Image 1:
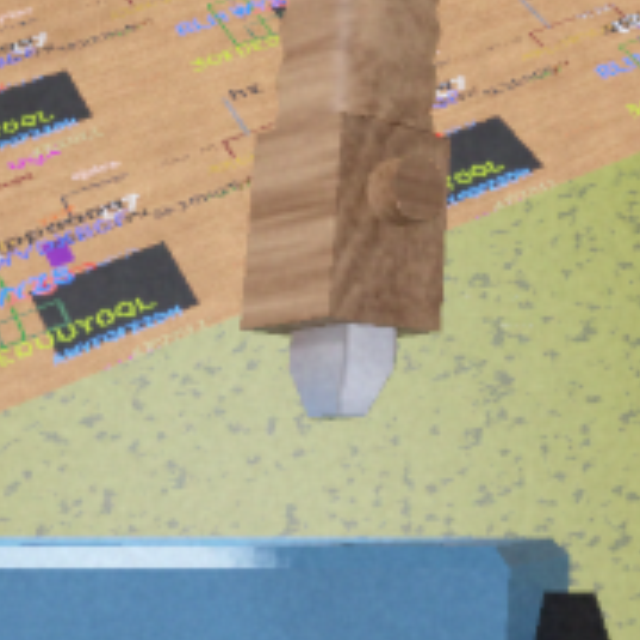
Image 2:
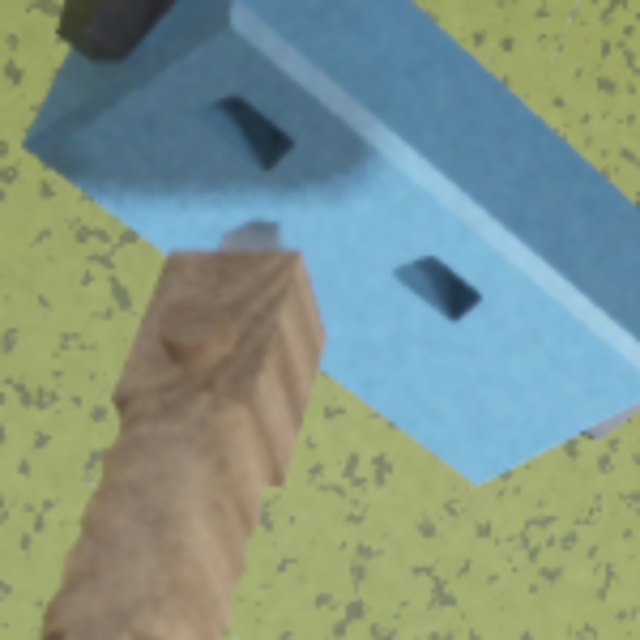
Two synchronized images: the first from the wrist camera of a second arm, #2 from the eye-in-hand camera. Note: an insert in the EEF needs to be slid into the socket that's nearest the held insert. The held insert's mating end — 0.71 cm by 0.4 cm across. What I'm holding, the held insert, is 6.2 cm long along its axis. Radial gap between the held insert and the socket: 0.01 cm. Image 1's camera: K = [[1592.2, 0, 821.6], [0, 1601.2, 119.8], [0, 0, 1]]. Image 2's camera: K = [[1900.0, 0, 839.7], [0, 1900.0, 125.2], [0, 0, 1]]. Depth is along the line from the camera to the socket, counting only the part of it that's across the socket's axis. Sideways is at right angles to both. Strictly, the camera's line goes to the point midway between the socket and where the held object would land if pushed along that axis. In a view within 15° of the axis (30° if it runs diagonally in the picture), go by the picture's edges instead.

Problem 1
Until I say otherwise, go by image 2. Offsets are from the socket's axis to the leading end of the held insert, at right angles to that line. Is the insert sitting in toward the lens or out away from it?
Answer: out
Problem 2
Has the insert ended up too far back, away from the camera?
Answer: Yes
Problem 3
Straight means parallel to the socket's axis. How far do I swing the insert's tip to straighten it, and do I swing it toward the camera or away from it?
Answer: 2°, away from the camera
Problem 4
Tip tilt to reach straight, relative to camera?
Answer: 2° away from the camera.
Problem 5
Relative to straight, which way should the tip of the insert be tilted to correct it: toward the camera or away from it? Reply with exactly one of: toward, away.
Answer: away
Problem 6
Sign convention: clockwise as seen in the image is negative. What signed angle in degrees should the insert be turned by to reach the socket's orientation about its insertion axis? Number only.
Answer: 36
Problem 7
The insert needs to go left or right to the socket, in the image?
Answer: Left
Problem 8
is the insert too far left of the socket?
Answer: no
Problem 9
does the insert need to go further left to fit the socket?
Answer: yes
